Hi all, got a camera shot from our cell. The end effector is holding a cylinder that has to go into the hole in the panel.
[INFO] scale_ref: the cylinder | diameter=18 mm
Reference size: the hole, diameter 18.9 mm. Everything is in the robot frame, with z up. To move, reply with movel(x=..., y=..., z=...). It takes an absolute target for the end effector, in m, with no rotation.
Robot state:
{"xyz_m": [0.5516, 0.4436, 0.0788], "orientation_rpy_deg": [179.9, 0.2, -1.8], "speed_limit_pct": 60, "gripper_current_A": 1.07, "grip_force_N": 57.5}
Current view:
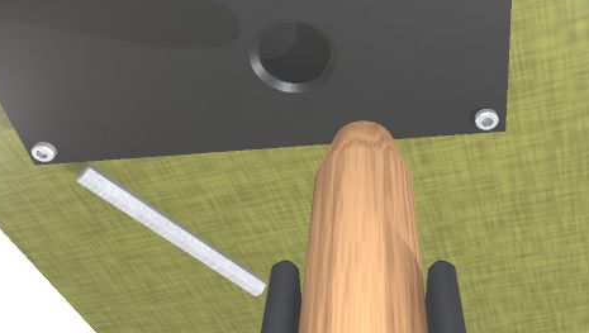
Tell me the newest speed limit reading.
60%
